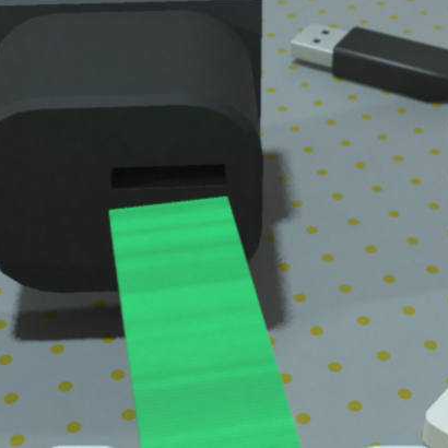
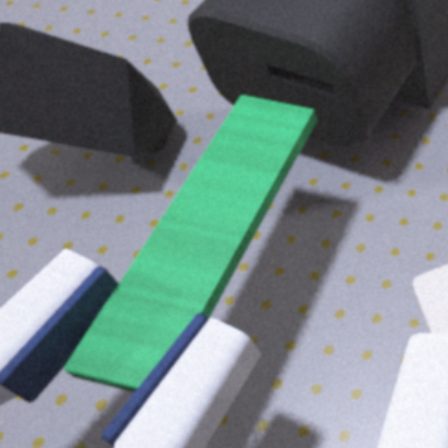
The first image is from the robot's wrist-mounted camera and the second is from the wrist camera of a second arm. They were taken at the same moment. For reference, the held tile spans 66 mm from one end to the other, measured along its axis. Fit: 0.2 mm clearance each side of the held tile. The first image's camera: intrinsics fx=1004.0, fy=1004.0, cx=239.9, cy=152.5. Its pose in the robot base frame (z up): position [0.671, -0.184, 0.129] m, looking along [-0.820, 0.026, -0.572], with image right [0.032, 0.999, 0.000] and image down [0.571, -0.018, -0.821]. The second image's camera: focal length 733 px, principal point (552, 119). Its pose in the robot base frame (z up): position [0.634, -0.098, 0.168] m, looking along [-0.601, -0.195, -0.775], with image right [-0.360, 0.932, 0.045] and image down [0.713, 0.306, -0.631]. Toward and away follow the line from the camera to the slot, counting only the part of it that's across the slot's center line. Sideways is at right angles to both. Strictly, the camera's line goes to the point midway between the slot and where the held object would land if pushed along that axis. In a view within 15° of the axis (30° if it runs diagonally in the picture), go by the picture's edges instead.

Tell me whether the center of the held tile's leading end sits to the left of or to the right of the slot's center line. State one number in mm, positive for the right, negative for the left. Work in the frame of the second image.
0
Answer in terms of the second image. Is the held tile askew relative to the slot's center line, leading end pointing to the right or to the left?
Left
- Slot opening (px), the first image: (168, 177)
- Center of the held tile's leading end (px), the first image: (169, 212)
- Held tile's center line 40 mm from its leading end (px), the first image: (213, 420)
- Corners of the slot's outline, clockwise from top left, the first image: (109, 167), (226, 163), (226, 186), (111, 190)
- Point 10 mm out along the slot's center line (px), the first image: (168, 216)
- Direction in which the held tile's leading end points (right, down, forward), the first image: [-0.19, -0.56, 0.81]
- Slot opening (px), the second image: (300, 80)
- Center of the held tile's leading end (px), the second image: (279, 107)
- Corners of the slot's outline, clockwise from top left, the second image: (265, 63), (332, 84), (336, 96), (270, 75)
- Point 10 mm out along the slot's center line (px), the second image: (277, 110)
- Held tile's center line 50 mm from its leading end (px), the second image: (162, 304)
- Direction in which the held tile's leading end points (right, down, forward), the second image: [0.21, -0.75, 0.62]
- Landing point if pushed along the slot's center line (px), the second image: (301, 80)
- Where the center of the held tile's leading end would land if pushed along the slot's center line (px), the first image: (169, 177)
